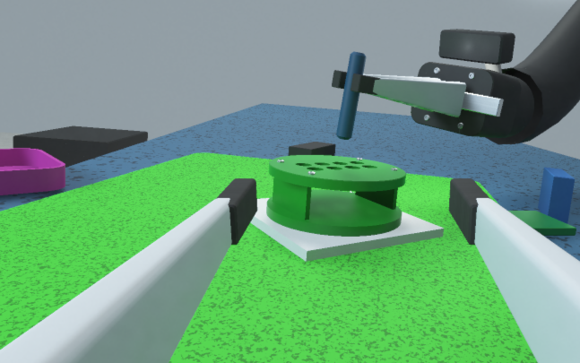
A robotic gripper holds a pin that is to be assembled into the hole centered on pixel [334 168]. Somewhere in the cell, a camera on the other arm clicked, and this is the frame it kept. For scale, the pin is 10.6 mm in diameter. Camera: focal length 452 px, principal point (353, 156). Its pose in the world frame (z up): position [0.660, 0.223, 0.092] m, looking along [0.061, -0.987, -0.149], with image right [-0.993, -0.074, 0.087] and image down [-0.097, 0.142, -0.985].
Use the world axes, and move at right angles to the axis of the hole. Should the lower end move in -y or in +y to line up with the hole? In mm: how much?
Unclear from this view: probably between 7.0 mm -y and 7.0 mm +y. A closer look or another angle would help.
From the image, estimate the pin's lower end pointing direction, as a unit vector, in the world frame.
[0.09, -0.02, -1.00]
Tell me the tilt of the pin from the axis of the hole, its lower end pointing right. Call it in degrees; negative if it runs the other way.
-5
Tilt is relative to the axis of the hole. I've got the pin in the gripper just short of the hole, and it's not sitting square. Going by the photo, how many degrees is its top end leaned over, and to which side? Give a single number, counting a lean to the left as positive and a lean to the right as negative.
-5°
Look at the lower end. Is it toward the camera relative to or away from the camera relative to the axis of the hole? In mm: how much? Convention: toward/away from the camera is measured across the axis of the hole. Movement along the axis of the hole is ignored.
Can't tell exactly from this view: probably between 1.0 mm toward and 15.0 mm away. I'd look again from closer, or from another side.
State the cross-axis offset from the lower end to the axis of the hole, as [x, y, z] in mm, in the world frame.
[4.0, 4.8, 0.0]
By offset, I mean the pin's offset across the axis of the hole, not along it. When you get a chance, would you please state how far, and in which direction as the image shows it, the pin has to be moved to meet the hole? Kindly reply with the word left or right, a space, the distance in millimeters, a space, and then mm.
left 4.4 mm
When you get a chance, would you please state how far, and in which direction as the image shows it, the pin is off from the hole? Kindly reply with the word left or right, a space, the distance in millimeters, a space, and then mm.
right 4.4 mm
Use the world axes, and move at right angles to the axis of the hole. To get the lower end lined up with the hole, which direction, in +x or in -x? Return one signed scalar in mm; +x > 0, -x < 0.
4.0
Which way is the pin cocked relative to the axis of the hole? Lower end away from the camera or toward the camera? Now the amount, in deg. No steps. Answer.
Away, 2°
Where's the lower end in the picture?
(343, 138)
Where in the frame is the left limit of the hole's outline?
(325, 167)
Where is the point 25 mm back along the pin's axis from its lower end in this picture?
(350, 101)
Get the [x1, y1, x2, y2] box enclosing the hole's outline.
[325, 166, 342, 169]
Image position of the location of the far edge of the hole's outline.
(334, 166)
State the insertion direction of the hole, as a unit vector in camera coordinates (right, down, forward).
[-0.09, 0.99, 0.15]
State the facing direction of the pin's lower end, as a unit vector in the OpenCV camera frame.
[-0.18, 0.97, 0.18]
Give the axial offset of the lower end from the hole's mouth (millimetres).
19.4 mm
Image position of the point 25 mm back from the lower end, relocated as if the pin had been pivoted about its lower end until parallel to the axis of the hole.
(346, 101)
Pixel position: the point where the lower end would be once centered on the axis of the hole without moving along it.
(336, 138)
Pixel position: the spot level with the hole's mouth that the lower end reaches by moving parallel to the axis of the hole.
(340, 167)
